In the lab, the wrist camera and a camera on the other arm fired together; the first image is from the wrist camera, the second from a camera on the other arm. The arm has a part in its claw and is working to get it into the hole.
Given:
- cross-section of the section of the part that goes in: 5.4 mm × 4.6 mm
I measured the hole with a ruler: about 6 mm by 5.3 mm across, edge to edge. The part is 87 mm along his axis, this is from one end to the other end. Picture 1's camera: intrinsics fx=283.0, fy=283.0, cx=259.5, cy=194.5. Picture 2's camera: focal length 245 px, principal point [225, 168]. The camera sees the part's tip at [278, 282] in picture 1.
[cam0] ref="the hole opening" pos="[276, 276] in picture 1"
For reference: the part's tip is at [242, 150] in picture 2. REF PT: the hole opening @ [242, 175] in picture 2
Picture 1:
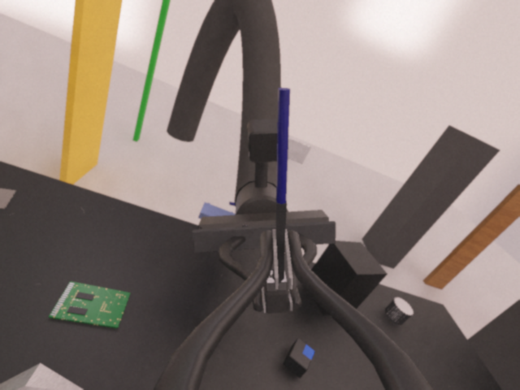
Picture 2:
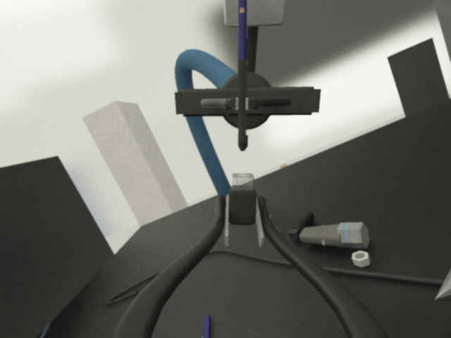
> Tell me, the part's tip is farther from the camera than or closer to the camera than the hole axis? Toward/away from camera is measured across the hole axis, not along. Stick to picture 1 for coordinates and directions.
closer

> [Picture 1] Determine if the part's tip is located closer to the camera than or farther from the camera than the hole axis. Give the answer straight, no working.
closer

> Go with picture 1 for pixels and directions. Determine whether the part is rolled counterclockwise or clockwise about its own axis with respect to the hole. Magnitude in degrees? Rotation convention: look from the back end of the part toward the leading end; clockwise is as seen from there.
Can't tell exactly from this view: somewhere between 14° clockwise and 18° counterclockwise. A closer look or another angle would help.

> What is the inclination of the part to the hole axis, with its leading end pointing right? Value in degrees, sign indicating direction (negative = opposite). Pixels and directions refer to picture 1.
-1

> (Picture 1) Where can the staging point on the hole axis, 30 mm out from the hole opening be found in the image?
[275, 231]

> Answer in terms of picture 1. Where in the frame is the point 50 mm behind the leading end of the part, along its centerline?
[281, 187]

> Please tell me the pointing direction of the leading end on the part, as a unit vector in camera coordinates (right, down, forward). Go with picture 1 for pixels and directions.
[0.01, 0.90, 0.44]

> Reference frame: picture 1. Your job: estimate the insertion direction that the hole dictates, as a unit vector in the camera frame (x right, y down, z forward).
[0.03, 0.87, 0.49]

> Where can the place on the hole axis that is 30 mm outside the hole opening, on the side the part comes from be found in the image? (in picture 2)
[244, 111]

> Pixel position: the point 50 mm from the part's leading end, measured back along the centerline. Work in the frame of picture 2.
[242, 47]

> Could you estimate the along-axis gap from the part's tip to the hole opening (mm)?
10.0 mm

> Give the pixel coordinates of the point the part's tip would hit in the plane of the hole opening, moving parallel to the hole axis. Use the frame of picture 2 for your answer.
[241, 169]

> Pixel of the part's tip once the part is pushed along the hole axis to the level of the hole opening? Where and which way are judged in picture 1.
[278, 296]
